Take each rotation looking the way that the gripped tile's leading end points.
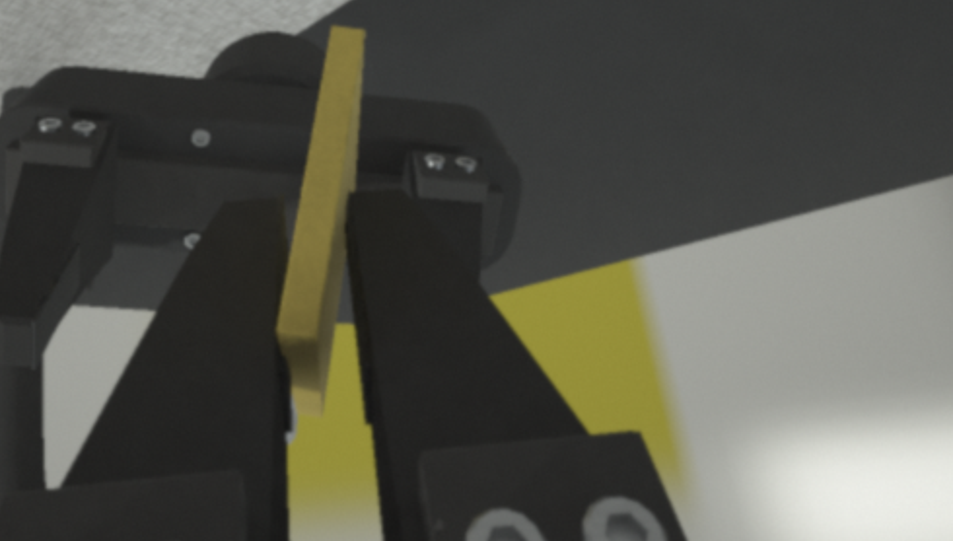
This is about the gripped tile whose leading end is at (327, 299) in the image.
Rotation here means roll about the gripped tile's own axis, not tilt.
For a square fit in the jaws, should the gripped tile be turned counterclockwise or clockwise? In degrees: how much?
Counterclockwise, 13°

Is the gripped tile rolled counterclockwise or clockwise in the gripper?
Clockwise
